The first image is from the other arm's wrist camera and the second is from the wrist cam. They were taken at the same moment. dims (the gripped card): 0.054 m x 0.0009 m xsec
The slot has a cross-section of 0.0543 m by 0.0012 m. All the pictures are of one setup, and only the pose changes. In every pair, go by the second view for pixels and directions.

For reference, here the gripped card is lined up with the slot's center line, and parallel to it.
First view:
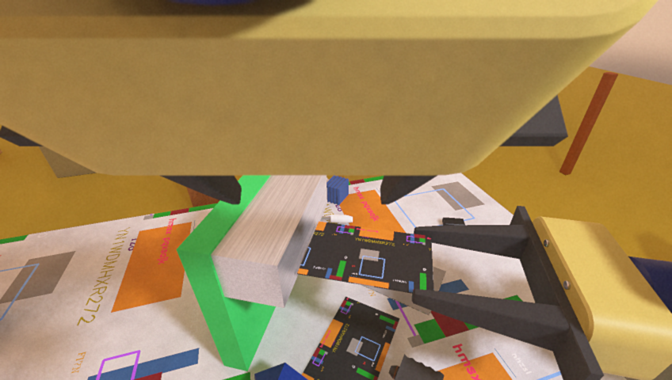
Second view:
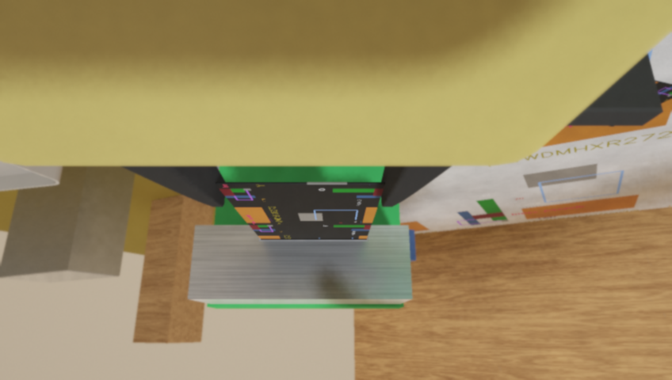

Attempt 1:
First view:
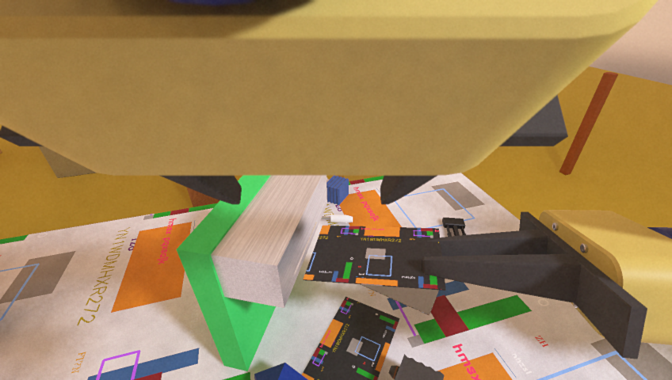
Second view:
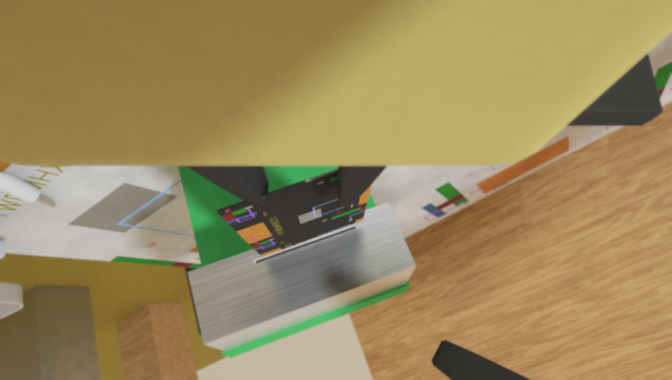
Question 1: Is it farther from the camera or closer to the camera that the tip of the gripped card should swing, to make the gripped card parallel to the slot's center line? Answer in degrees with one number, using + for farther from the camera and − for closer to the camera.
-7

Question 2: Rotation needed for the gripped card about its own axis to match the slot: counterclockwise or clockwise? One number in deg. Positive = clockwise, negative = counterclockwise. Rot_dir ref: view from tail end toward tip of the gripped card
0
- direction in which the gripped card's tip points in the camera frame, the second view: [0.00, 0.31, 0.95]

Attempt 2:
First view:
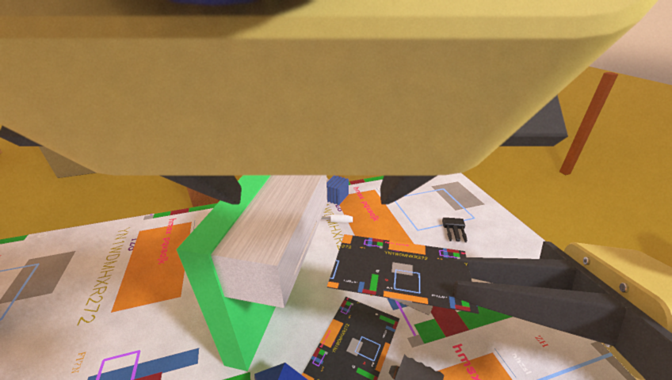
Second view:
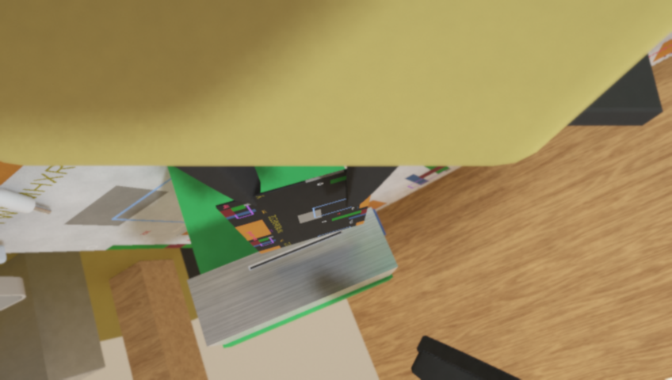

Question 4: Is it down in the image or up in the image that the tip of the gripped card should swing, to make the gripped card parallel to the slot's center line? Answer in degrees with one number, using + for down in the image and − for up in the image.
0

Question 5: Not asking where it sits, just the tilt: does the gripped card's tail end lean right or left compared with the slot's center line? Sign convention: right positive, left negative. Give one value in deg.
0

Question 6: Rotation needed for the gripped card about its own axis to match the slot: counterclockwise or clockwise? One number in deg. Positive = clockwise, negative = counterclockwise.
-6
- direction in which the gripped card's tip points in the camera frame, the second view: [0.00, 0.31, 0.95]

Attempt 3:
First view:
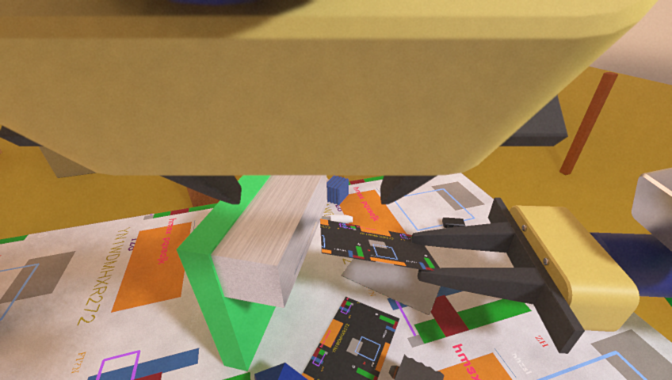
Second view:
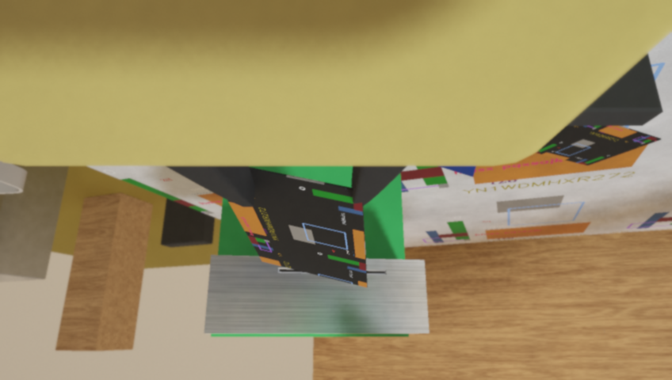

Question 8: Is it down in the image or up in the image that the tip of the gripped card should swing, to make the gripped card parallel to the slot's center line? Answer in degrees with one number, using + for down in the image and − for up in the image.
-14

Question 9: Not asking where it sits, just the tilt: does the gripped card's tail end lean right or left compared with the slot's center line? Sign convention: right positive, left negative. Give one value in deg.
-12

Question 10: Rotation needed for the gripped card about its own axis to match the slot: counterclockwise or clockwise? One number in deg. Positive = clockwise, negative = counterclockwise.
-17
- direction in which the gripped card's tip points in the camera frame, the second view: [0.08, 0.53, 0.84]

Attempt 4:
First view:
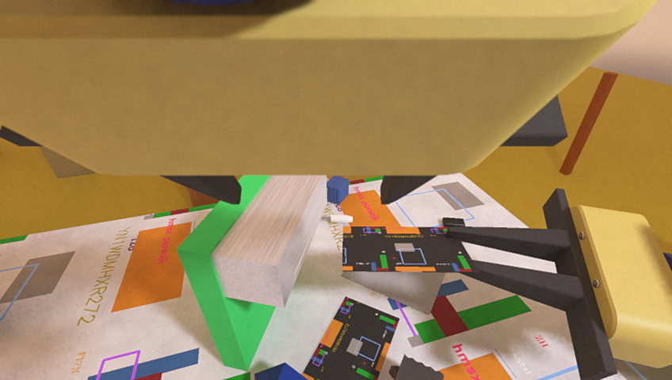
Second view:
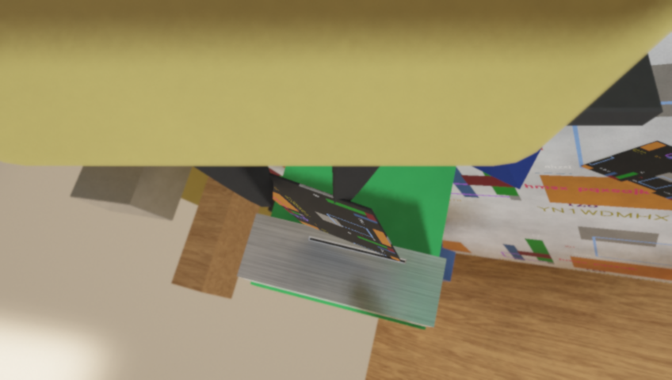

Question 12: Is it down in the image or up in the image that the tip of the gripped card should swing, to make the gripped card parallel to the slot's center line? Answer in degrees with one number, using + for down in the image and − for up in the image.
-3

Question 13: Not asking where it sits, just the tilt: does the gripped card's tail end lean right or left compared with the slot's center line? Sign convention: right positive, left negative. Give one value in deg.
-11

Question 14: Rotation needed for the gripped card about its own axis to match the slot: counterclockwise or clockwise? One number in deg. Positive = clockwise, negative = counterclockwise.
-9
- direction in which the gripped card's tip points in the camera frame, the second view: [0.24, 0.33, 0.92]
